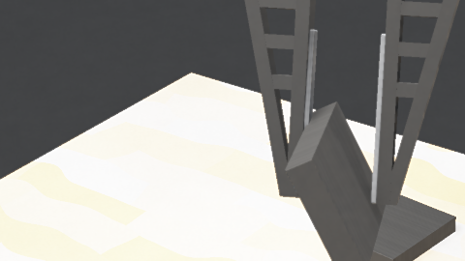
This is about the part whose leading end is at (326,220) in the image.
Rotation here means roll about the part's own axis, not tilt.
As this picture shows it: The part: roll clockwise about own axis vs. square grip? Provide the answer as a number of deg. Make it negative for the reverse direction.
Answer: -28
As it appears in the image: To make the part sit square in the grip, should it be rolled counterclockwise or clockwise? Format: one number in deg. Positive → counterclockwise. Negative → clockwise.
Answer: -28
